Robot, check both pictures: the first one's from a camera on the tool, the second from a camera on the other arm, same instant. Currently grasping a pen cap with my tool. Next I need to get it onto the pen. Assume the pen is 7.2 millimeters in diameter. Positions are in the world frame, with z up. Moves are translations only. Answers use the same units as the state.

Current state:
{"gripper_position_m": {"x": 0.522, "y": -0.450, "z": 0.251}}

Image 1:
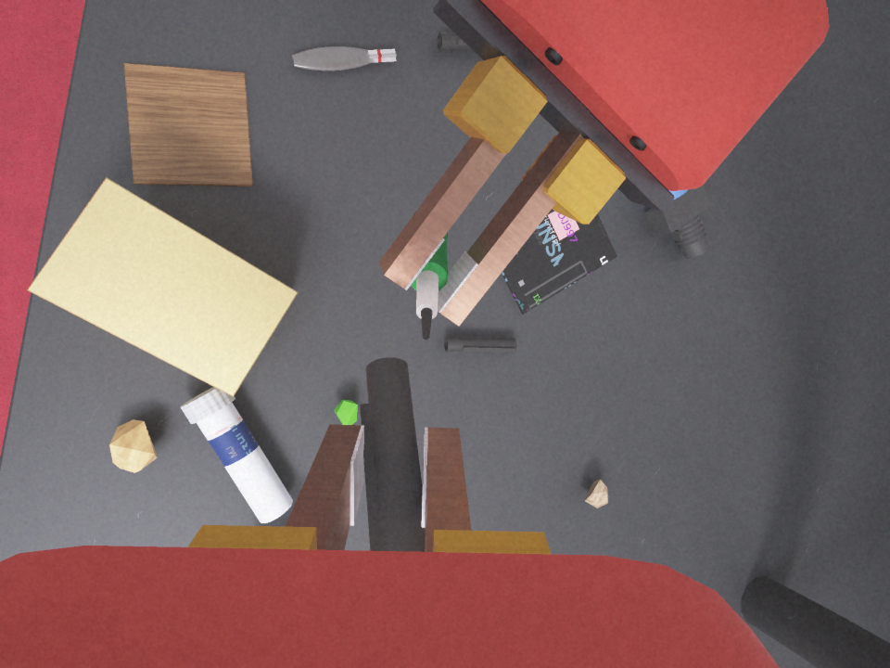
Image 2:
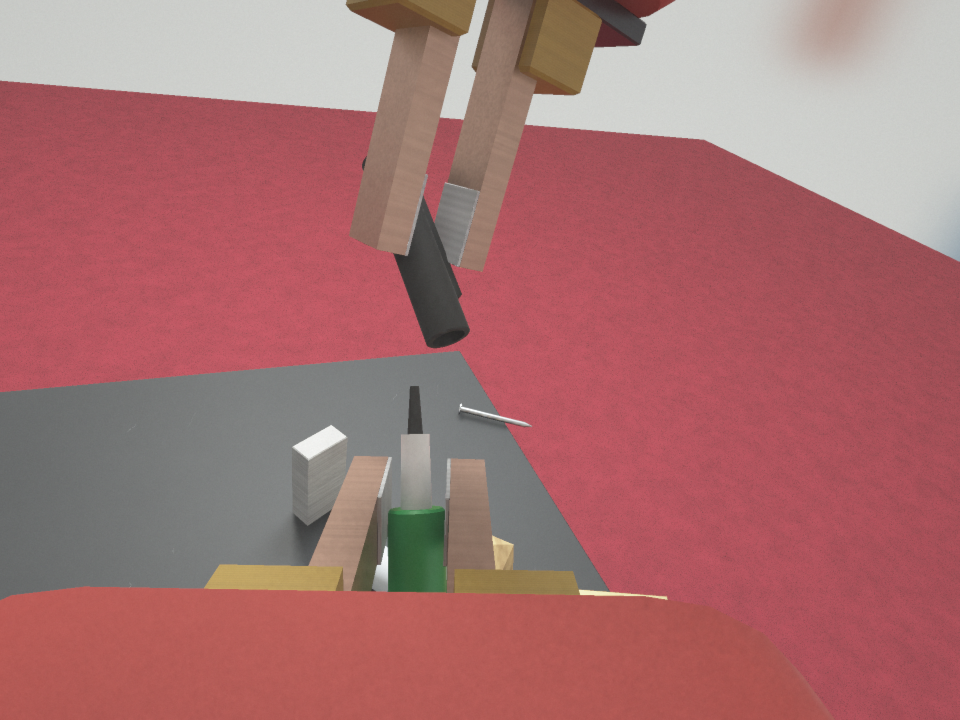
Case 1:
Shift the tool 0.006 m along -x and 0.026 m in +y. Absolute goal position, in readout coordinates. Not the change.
{"x": 0.516, "y": -0.424, "z": 0.251}
